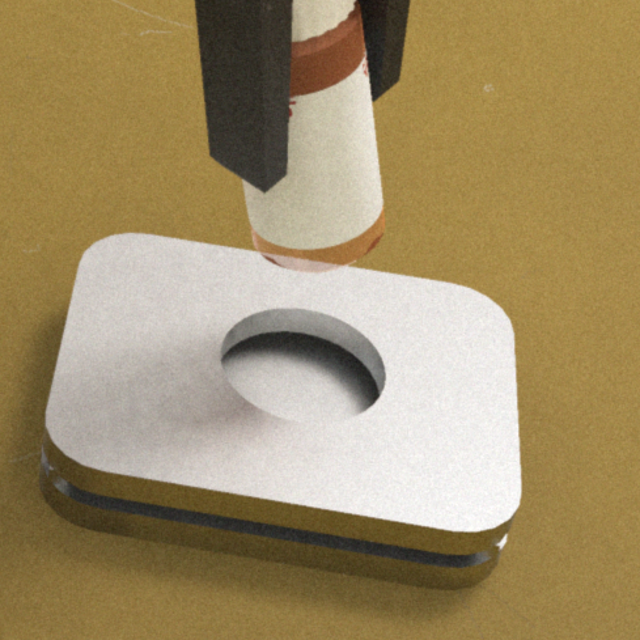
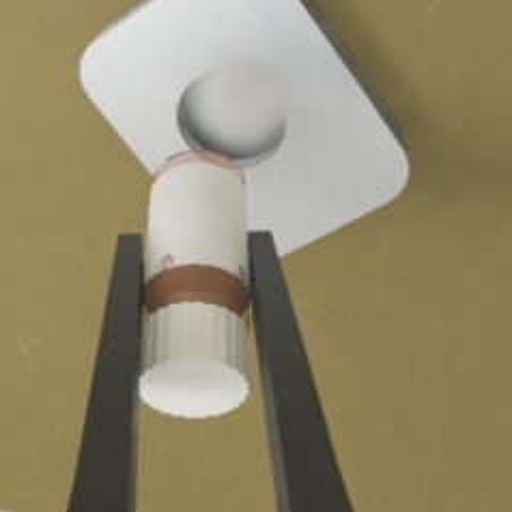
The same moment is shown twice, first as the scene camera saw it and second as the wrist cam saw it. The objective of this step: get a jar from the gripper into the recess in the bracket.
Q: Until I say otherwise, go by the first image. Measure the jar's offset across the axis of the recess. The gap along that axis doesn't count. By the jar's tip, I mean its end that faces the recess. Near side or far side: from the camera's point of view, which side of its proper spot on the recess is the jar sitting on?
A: Far side
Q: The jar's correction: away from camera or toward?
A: Toward the camera.
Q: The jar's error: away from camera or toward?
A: Away from the camera.
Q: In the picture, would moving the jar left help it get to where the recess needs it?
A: No
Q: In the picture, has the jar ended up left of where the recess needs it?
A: Yes
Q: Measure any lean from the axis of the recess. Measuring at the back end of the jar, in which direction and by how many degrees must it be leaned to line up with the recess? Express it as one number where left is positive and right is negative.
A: -16.1°
